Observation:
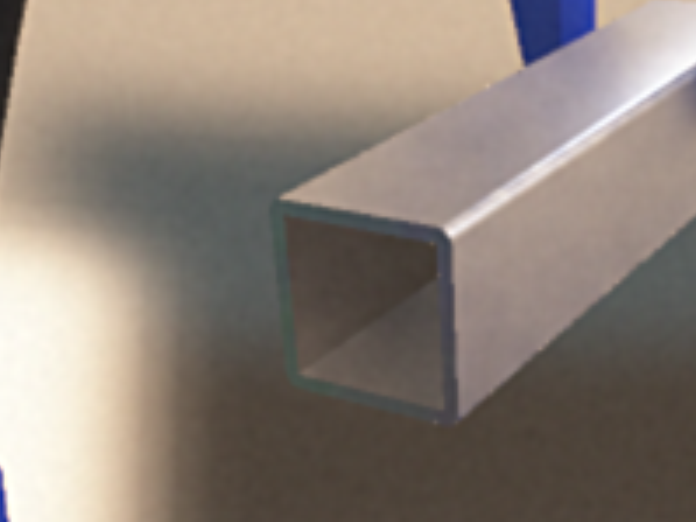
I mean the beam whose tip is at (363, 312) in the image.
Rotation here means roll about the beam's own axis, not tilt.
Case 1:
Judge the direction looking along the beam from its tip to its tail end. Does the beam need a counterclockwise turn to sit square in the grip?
yes
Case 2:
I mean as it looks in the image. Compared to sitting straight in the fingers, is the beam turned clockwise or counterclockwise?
clockwise
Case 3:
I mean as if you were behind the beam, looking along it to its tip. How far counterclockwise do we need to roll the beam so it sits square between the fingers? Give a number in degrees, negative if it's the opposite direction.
-12.0
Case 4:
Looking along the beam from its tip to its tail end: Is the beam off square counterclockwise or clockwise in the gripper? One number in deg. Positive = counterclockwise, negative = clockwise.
-12.0
